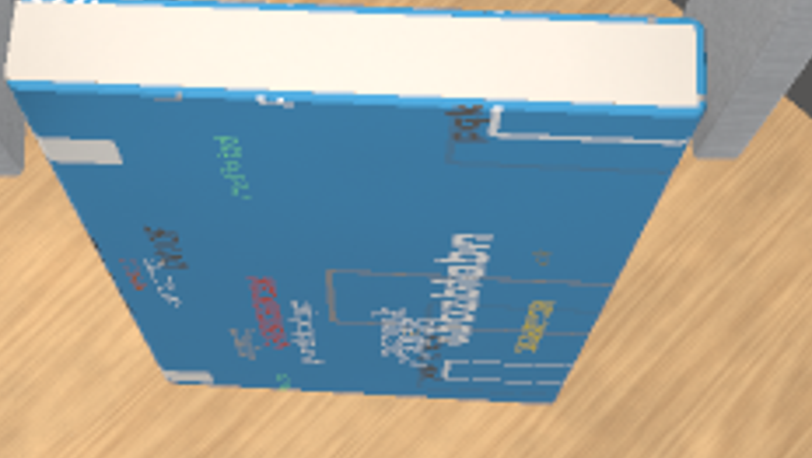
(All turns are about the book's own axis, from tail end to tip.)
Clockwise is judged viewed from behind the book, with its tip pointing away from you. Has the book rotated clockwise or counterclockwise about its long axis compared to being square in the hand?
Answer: Clockwise

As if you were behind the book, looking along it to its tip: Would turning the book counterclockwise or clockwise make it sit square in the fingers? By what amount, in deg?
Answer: Counterclockwise, 4°

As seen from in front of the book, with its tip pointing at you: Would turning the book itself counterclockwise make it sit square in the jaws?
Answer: No

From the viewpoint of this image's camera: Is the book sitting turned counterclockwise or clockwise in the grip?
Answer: Clockwise
